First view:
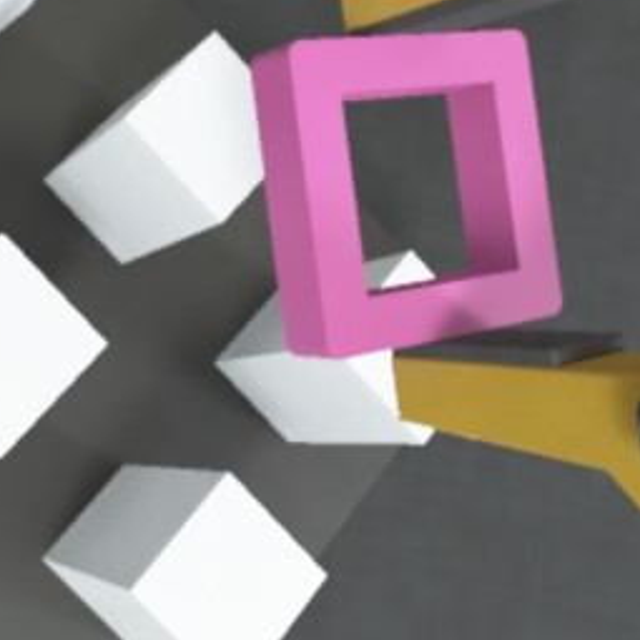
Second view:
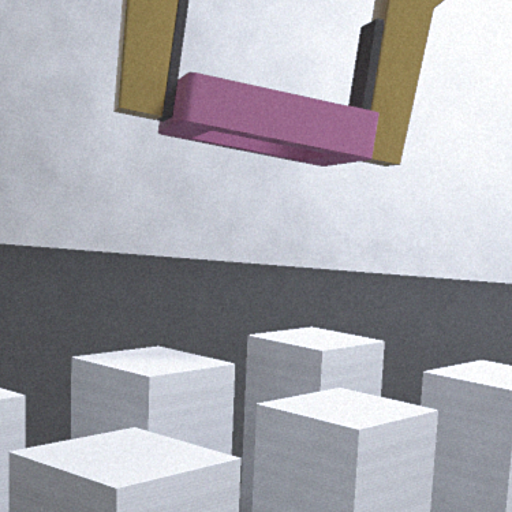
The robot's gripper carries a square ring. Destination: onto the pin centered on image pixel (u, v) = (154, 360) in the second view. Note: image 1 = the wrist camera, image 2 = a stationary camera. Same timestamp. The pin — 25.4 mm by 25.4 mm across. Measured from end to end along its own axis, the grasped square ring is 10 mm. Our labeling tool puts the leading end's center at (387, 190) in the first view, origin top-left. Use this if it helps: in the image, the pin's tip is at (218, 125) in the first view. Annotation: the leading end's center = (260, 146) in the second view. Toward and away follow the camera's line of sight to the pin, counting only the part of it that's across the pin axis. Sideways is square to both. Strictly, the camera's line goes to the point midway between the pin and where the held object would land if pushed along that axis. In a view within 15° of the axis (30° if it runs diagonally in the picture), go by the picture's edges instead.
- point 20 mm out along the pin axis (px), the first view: (266, 95)
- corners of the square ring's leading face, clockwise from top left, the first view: (246, 55), (475, 43), (513, 311), (286, 358)
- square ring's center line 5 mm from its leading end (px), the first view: (410, 188)
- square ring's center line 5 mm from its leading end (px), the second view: (263, 123)
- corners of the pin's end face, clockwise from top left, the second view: (71, 357), (158, 346), (235, 363), (149, 376)
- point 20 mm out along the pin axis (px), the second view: (156, 271)
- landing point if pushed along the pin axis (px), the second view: (250, 361)
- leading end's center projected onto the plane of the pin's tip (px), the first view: (241, 243)
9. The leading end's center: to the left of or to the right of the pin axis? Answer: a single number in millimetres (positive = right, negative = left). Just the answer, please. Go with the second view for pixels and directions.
21.7
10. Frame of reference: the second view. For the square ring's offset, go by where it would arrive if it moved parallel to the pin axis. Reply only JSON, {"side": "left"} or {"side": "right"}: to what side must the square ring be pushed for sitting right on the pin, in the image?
{"side": "left"}
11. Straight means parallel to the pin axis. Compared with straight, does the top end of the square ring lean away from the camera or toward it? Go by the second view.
away
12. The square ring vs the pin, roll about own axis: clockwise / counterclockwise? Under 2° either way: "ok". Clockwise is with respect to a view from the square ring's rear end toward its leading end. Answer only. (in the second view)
clockwise
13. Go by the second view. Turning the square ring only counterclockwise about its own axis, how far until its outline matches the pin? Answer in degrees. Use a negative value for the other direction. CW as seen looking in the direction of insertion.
35
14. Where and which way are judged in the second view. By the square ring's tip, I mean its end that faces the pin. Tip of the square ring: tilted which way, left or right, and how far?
6° to the left
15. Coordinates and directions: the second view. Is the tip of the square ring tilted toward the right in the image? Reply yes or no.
no
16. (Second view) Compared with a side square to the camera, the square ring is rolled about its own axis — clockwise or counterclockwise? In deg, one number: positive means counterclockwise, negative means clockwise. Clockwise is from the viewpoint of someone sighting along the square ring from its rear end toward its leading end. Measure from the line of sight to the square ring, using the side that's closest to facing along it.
11
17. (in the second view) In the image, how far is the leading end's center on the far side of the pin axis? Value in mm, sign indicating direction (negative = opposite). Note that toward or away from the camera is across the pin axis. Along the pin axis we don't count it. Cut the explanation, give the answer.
3.8
